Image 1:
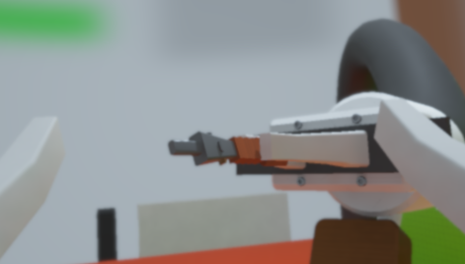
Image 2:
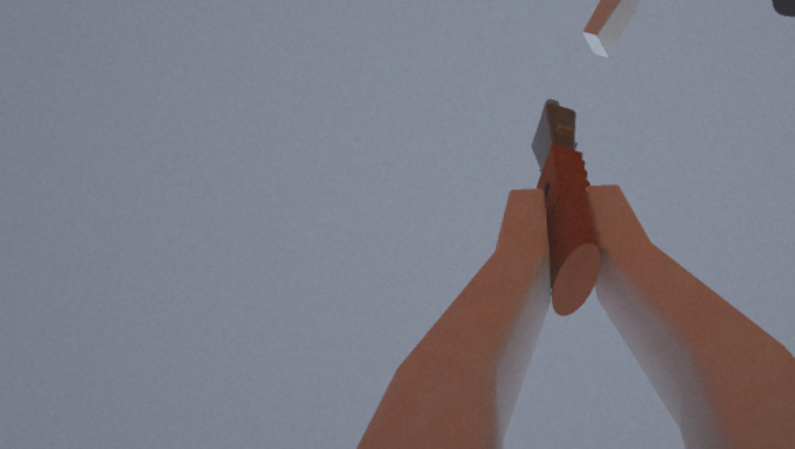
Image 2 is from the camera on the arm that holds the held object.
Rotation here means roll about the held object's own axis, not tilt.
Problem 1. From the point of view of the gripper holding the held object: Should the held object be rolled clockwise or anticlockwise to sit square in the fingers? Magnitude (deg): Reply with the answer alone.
20° anticlockwise

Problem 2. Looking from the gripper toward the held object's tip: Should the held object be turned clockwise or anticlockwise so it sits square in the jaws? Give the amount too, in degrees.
20° anticlockwise
